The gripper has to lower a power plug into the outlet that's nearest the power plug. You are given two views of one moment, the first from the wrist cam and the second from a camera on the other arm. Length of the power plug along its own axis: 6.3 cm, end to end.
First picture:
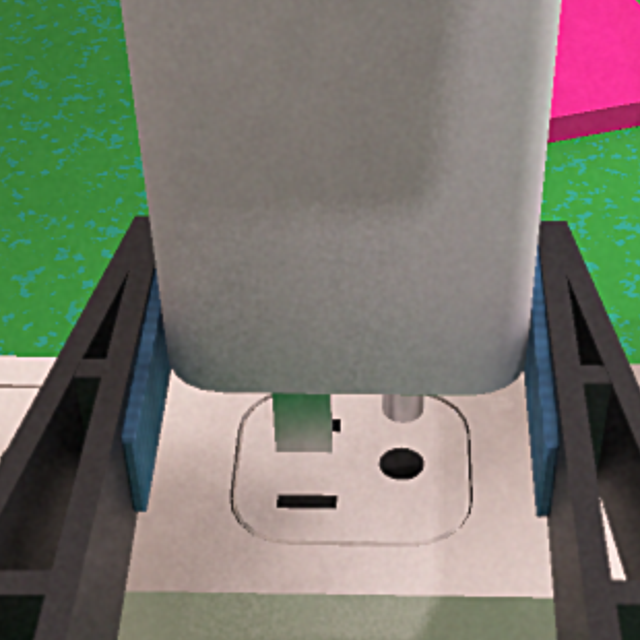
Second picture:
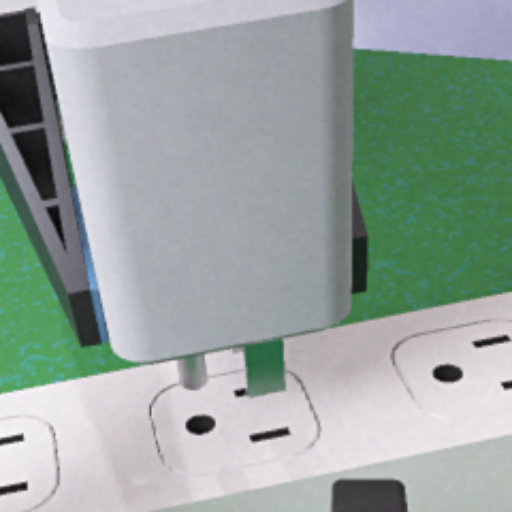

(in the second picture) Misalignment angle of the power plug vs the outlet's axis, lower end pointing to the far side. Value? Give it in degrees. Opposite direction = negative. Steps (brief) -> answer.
Lower end at [228, 376]
50 mm back along its center line: [195, 75]
If it were straight, that would be at [194, 76]
The difference has a component of 1.1 px to the far side
At about 2.96 px/mm, that's 1.1 / 2.96 = 0.4 mm
Its tail end leans asin(0.4 / 50) = 0° that way
Answer: 0
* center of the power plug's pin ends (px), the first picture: [351, 410]
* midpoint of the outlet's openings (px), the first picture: [352, 463]
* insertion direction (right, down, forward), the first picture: [0.00, 0.72, 0.69]
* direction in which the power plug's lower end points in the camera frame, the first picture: [0.00, 0.72, 0.70]
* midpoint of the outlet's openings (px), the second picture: [233, 417]
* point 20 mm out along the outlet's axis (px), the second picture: [222, 323]
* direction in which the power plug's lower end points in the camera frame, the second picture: [0.09, 0.71, 0.70]
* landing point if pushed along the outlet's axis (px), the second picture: [232, 416]
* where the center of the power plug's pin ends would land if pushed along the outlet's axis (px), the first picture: [352, 465]
